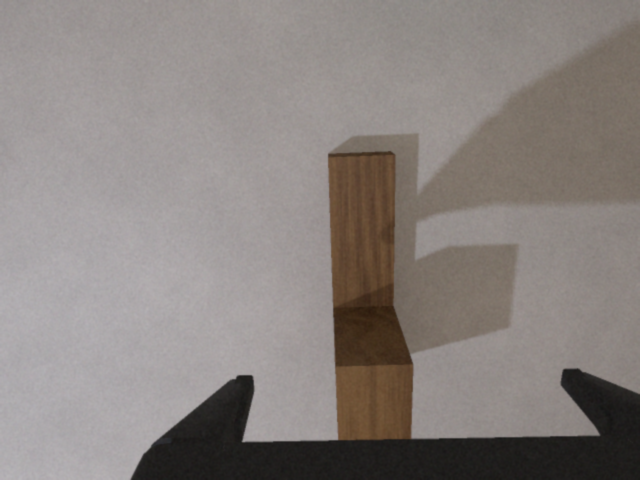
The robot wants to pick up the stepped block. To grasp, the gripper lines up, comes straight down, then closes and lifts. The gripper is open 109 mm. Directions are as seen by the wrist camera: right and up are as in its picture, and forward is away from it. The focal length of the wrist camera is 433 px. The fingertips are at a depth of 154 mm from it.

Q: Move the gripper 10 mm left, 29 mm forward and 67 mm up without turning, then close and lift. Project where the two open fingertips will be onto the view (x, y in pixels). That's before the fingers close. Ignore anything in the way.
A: (241, 202) and (498, 195)

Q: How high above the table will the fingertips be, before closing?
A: 39 mm

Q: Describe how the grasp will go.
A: The fingers miss it, and close on air.

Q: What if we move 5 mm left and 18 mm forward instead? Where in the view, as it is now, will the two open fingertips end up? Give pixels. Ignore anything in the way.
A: (249, 368) and (524, 362)

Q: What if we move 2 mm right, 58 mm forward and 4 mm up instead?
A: (276, 335) and (498, 330)

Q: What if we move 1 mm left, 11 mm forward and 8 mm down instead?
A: (255, 394) and (541, 388)

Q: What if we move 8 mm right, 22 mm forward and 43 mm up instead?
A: (282, 260) and (551, 253)
